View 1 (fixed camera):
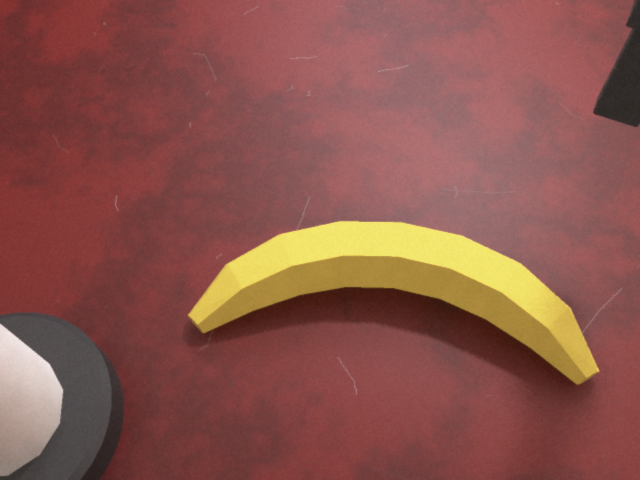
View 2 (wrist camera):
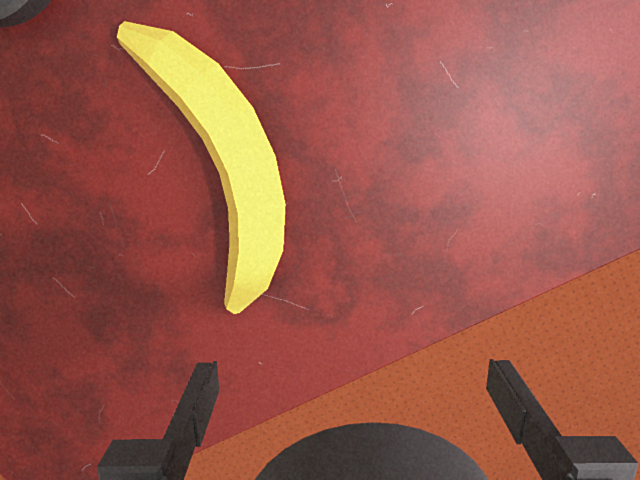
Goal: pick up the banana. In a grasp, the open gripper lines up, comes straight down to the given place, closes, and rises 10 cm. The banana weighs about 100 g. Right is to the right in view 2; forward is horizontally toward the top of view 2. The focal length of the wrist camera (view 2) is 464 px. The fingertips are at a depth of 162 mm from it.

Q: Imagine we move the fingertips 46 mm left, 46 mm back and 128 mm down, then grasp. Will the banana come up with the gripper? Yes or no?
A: No
